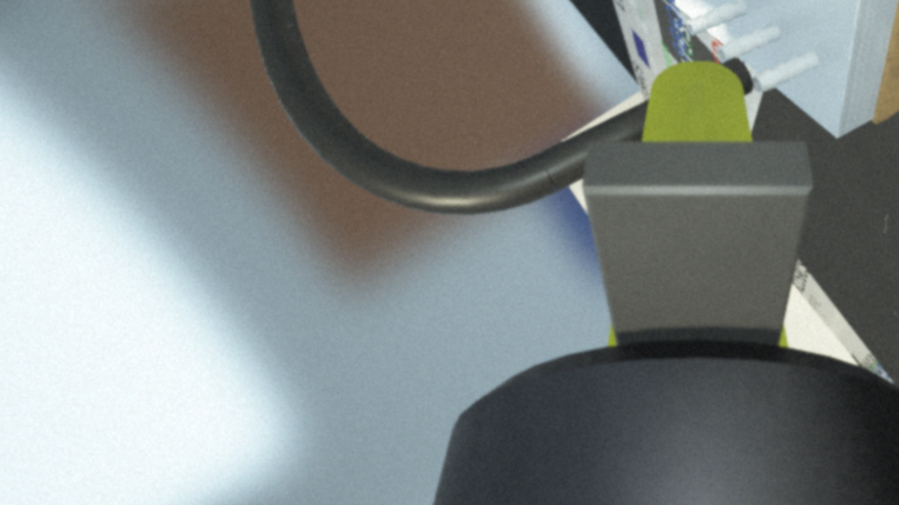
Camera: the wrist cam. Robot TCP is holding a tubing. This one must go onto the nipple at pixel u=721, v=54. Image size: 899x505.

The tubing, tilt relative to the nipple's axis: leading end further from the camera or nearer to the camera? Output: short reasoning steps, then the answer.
Leading end at (742, 74)
50 mm back along its center line: (553, 169)
If it were straight, that would be at (552, 162)
The difference has a component of 3.8 px further from the camera
At about 0.73 px/mm, that's 3.8 / 0.73 = 5.2 mm
Its tail end leans asin(5.2 / 50) = 6° that way, so its leading end points nearer to the camera
=> nearer
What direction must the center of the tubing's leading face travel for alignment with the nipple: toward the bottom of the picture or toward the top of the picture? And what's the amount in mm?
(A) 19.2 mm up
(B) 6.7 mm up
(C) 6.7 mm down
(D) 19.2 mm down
B
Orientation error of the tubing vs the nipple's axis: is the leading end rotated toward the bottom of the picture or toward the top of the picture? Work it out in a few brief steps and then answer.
Leading end at (742, 74)
50 mm back along its center line: (553, 169)
If it were straight, that would be at (552, 162)
The difference has a component of 7.9 px toward the bottom of the picture
At about 4.61 px/mm, that's 7.9 / 4.61 = 1.7 mm
Its tail end leans asin(1.7 / 50) = 2° that way, so its leading end points toward the top of the picture
=> up
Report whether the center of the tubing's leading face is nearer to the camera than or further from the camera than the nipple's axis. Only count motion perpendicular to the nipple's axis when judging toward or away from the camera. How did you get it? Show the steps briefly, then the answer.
Leading end at (742, 74), nipple at (721, 54)
Gap along the axis ≈ 0.6 mm
Pushed straight on, it lands at (745, 73)
Its miss has a component of 13.6 px nearer to the camera
Scale that way ≈ 1.87 px/mm
Offset = 13.6 / 1.87 = 7.3 mm
=> nearer
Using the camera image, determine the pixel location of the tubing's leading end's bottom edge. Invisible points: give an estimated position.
(751, 92)
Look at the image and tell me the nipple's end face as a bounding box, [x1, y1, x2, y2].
[717, 47, 726, 62]
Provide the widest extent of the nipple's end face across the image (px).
15
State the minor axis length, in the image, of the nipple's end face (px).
7
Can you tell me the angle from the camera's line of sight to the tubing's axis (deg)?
68
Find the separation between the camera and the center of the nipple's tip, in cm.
15.7 cm
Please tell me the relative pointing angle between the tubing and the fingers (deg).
59
